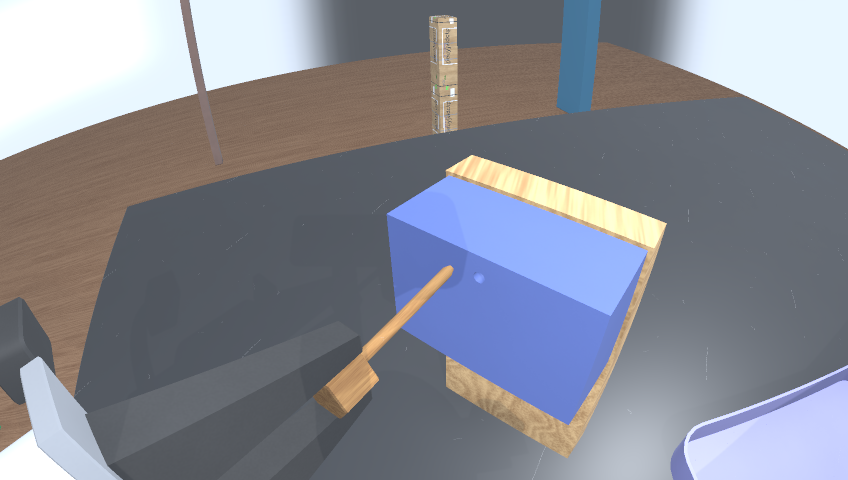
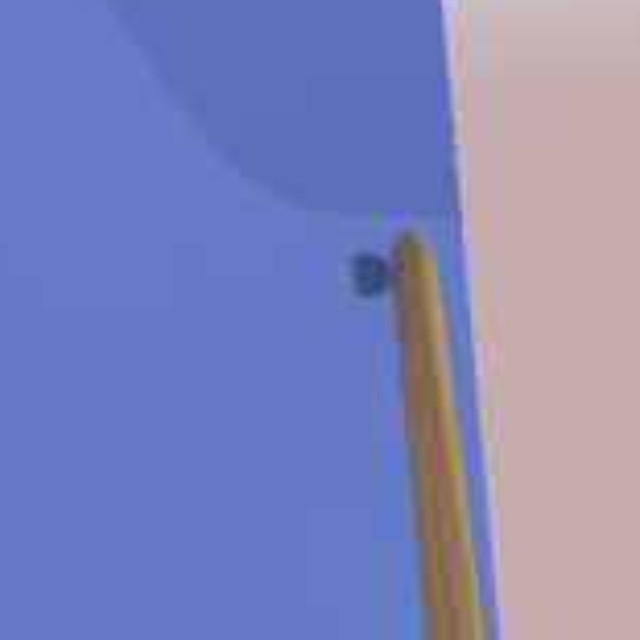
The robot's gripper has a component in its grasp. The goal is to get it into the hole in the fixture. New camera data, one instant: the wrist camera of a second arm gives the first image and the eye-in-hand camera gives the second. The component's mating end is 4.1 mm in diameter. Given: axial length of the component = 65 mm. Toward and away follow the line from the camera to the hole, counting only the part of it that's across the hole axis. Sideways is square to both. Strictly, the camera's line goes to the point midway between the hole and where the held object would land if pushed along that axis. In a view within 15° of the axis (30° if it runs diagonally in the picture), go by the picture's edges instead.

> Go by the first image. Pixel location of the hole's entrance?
(479, 277)

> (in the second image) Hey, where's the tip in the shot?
(410, 239)

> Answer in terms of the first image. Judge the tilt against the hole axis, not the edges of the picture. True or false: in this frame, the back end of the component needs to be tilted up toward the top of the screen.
True

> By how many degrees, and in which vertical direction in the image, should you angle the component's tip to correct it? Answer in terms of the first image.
4.6° down

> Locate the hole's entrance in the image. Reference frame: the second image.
(367, 275)

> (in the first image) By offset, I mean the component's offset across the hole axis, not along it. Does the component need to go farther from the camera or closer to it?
Closer to the camera, by 1.1 mm.

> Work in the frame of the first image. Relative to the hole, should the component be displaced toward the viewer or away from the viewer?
Toward the viewer

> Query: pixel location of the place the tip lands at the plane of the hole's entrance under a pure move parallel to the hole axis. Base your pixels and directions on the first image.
(460, 259)

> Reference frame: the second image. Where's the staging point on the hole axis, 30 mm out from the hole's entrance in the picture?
(398, 540)

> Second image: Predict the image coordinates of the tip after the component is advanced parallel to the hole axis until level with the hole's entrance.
(403, 196)

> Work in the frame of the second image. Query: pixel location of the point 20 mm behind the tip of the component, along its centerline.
(430, 423)

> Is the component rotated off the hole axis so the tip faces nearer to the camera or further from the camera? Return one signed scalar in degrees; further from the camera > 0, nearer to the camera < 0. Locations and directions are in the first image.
0.9

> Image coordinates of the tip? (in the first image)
(450, 268)

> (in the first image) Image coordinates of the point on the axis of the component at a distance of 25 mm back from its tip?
(408, 311)
